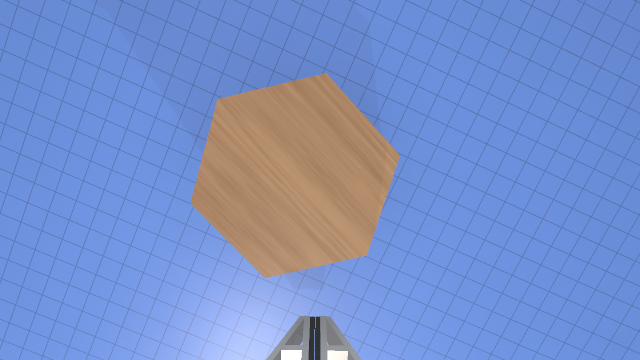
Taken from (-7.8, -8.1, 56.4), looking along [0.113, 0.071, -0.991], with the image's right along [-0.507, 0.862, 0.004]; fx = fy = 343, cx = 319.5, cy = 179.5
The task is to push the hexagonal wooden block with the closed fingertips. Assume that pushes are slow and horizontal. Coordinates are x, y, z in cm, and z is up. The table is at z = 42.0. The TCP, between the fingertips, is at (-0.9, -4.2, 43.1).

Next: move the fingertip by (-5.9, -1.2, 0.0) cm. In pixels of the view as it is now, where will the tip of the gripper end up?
(365, 190)

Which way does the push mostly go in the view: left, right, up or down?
up

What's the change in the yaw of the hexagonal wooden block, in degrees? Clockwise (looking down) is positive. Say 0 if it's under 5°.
-25

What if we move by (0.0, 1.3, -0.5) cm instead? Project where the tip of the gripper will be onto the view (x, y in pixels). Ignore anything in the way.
(342, 333)
